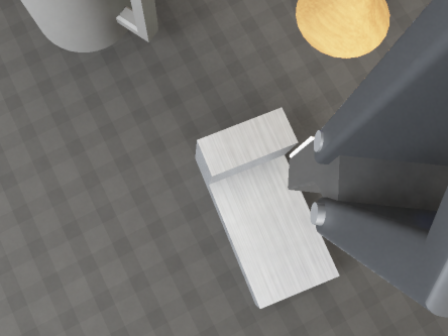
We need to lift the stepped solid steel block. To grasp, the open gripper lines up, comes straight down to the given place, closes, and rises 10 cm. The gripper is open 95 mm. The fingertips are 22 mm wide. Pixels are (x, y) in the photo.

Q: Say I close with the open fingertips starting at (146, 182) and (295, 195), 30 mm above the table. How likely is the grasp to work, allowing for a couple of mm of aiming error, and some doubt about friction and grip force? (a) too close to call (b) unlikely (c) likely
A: b
